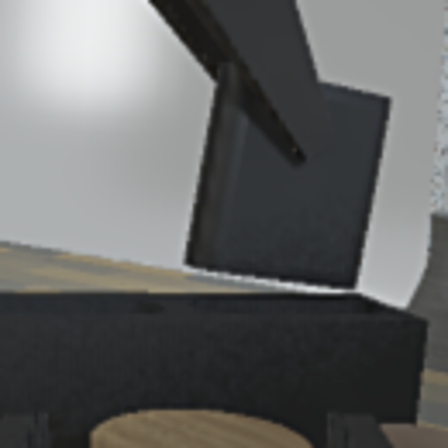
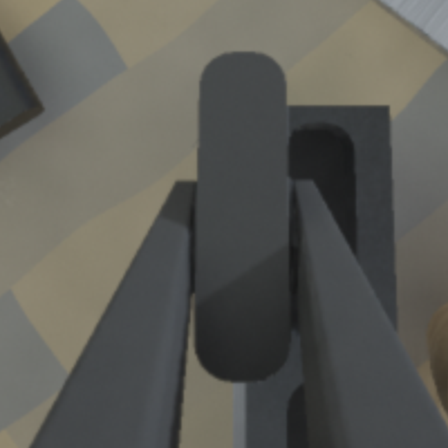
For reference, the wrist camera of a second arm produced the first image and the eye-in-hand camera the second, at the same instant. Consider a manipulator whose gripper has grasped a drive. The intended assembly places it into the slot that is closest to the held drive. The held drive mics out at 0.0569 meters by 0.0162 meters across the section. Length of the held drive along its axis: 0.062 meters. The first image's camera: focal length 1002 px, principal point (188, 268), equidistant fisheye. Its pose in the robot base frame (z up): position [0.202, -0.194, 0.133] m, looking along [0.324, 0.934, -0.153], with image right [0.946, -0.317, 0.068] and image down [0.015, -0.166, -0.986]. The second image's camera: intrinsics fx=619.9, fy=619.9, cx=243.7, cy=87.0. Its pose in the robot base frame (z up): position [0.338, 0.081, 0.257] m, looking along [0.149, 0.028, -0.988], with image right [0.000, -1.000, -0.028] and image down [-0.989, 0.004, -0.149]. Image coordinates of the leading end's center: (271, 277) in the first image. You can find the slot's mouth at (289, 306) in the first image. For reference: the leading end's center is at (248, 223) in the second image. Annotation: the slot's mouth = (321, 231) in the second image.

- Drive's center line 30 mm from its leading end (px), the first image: (289, 181)
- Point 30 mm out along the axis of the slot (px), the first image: (297, 203)
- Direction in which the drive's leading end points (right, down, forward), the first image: [-0.18, 0.98, 0.12]
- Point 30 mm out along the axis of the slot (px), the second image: (333, 242)
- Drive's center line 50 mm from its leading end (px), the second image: (244, 210)
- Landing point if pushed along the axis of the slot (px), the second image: (248, 222)
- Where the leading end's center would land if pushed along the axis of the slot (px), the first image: (270, 293)
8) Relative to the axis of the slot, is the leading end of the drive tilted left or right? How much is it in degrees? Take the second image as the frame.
0 degrees
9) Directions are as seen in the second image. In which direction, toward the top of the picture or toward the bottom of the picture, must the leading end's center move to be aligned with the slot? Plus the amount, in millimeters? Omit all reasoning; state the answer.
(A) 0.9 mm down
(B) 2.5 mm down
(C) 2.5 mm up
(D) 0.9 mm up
B
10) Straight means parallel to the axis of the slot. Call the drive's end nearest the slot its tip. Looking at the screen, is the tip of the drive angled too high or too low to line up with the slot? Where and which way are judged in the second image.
Too low
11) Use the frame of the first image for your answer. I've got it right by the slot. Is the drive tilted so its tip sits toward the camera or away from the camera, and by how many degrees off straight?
Tip toward the camera, 3°
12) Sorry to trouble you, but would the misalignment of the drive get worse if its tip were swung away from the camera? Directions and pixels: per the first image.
No
